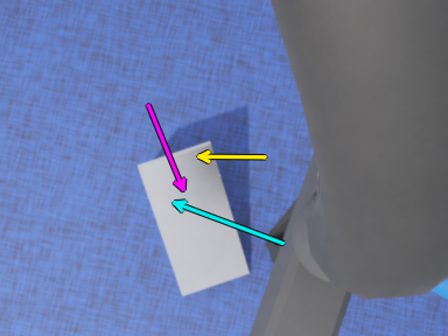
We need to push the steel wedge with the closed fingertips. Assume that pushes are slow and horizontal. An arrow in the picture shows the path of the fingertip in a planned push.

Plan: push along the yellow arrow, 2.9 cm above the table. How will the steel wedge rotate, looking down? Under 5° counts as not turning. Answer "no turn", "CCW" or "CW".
CCW

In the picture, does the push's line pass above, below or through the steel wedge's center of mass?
Above it

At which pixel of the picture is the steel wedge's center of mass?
(189, 203)

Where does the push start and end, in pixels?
From (265, 157) to (199, 156)
